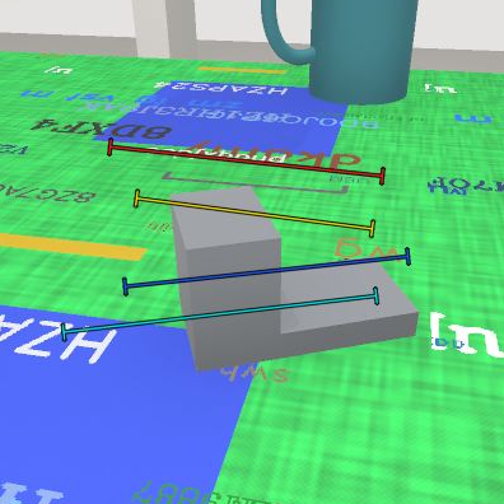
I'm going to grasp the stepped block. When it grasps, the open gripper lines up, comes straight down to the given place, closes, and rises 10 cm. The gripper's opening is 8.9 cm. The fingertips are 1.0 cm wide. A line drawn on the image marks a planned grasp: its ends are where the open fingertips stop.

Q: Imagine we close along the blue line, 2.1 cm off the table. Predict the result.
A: It's held firmly, and lifts cleanly.
